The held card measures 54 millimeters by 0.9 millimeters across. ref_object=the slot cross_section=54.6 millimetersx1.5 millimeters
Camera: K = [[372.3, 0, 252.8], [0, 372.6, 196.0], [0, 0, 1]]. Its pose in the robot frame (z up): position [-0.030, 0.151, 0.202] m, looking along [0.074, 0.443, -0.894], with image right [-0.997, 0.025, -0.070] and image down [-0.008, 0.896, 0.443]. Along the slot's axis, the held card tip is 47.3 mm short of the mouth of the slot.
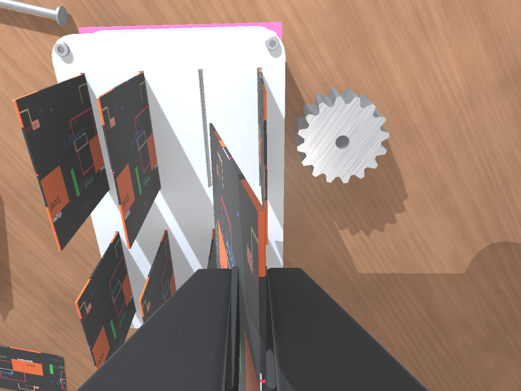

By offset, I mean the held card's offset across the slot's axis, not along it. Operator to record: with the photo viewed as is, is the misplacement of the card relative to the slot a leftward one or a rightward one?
Rightward
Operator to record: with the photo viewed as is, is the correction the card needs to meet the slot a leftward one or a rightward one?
Leftward
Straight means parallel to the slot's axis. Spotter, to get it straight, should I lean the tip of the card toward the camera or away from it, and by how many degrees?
Toward the camera, 11°
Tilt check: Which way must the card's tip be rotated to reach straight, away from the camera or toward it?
The tip must be rotated 11° toward the camera.
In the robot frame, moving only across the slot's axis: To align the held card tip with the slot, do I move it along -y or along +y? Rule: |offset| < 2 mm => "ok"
-y
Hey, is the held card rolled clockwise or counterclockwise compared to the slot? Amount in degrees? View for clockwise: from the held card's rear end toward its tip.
1° clockwise
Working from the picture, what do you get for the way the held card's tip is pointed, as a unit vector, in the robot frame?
[0.25, 0.14, -0.96]
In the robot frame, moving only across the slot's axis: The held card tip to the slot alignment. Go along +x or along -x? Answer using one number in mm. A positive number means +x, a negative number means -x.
6.8
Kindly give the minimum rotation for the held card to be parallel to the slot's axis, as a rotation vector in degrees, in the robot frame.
[-8, 9, -1]
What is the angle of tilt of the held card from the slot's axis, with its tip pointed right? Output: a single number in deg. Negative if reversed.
-7
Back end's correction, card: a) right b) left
b
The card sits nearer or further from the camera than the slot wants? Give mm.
Further, 8.1 mm.
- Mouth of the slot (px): (205, 133)
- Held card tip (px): (214, 200)
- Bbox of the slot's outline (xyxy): [198, 72, 211, 186]
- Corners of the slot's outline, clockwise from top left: (198, 72), (202, 72), (211, 186), (208, 186)
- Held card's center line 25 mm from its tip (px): (221, 227)
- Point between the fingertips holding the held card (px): (249, 300)
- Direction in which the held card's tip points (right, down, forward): [-0.18, -0.30, 0.94]
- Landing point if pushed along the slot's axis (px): (222, 154)
